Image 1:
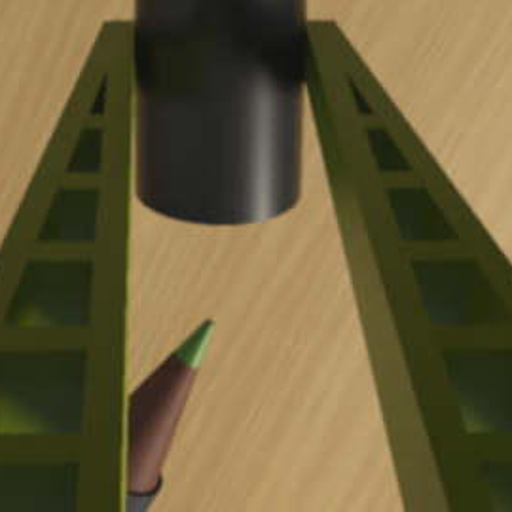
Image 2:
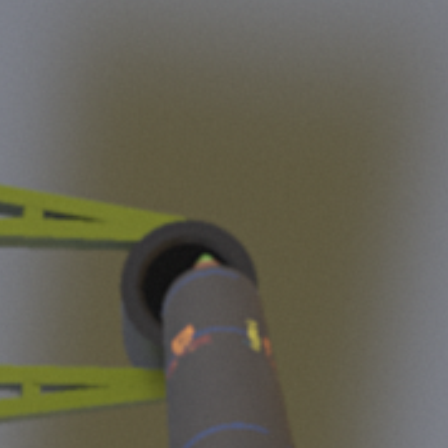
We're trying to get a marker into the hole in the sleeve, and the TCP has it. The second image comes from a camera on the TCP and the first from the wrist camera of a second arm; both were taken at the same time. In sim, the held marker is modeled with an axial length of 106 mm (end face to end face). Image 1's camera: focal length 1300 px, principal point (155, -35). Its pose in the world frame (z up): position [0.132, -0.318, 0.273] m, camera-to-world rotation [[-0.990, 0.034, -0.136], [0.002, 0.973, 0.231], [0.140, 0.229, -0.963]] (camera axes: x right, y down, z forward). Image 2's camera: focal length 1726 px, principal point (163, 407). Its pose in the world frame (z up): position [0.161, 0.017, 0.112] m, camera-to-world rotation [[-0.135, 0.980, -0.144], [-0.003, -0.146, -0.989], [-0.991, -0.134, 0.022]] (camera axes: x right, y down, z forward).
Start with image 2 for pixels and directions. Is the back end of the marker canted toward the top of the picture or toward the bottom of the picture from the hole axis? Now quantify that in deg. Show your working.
Leading end at (206, 261)
50 mm back along its center line: (221, 378)
If it were straight, that would be at (221, 164)
The difference has a component of 201.6 px toward the bottom of the picture
At about 8.19 px/mm, that's 201.6 / 8.19 = 24.6 mm
Its back end leans asin(24.6 / 50) = 29° that way, so its leading end points toward the top of the picture
Answer: down, 29 degrees
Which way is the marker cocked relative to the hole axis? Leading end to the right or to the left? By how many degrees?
0 degrees
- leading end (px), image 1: (210, 321)
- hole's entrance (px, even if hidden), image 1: (217, 189)
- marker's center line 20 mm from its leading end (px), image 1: (138, 433)
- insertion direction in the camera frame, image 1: [0.00, -0.97, -0.25]
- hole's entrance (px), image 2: (189, 286)
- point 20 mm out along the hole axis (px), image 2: (192, 257)
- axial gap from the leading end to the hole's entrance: 20.5 mm
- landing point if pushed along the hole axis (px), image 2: (201, 290)
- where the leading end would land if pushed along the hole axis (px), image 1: (211, 183)
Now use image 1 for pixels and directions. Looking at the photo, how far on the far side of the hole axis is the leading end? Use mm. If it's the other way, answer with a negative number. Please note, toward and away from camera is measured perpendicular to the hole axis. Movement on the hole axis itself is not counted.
1.9
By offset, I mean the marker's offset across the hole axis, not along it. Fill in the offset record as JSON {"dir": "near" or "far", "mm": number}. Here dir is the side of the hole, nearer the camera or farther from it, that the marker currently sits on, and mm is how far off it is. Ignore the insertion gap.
{"dir": "far", "mm": 1.9}
